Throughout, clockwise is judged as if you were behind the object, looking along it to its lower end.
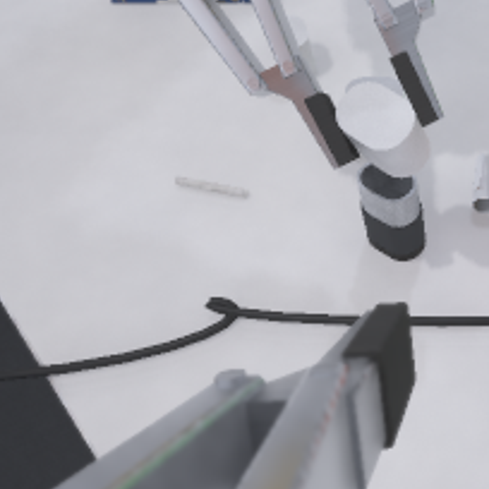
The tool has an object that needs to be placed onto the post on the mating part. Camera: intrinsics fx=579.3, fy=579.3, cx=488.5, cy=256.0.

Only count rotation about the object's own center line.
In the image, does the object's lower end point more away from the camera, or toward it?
Away

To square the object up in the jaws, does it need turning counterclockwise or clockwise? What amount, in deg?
Clockwise, 30°
